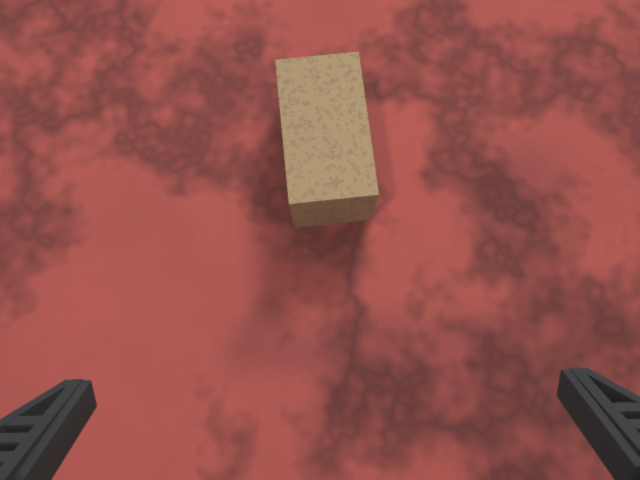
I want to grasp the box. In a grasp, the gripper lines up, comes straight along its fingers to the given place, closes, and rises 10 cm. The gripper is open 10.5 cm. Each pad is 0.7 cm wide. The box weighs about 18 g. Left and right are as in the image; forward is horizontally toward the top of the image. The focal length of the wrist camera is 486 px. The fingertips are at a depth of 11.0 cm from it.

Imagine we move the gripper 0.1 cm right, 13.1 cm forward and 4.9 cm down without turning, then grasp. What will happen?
The fingers miss it, and close on air.
